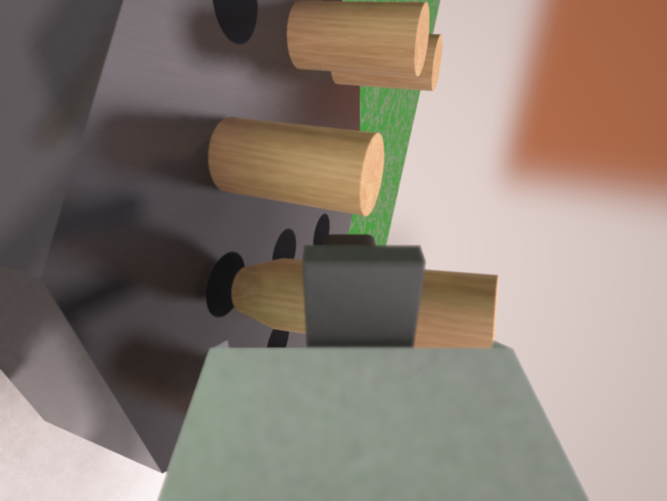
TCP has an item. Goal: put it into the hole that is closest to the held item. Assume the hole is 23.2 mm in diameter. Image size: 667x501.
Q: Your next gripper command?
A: Tilt the item's back end 6.5° down in the image and 6.3° away from the camera, pivoting on its tip. Then push it straight in.
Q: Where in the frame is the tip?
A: (245, 289)
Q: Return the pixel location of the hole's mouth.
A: (227, 284)
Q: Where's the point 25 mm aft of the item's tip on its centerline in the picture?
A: (312, 297)
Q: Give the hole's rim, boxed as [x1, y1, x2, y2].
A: [205, 251, 245, 317]
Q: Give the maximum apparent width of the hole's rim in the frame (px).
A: 68
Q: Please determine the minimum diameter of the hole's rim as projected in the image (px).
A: 36
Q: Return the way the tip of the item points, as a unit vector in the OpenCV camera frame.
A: [-0.92, -0.06, 0.39]
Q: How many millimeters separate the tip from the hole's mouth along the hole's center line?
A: 7.5 mm
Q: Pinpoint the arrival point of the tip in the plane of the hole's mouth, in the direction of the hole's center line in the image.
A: (226, 284)
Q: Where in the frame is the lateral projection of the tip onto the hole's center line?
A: (245, 289)
